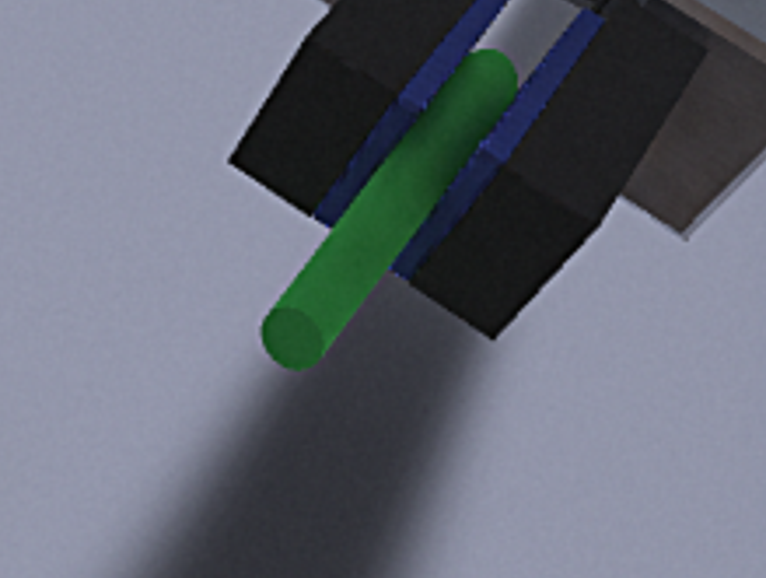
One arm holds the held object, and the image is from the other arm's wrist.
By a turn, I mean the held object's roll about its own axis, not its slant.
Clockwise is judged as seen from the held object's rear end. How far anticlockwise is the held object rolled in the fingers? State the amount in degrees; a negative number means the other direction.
-11

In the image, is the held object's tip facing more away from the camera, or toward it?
Toward
